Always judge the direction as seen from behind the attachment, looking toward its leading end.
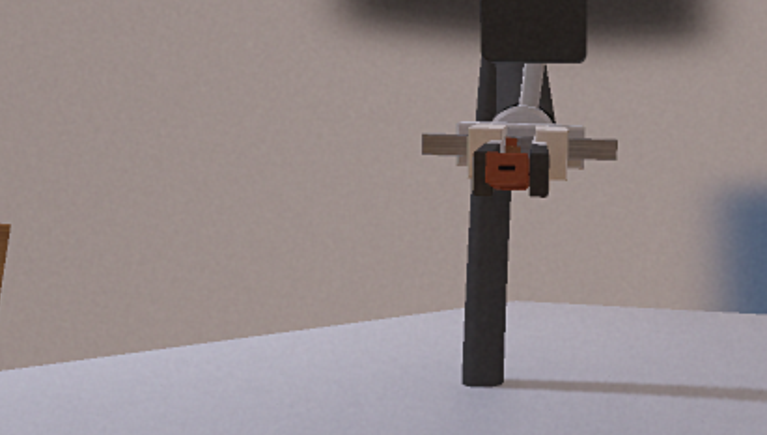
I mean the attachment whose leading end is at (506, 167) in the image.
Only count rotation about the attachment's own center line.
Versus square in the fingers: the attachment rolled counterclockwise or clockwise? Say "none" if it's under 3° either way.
none
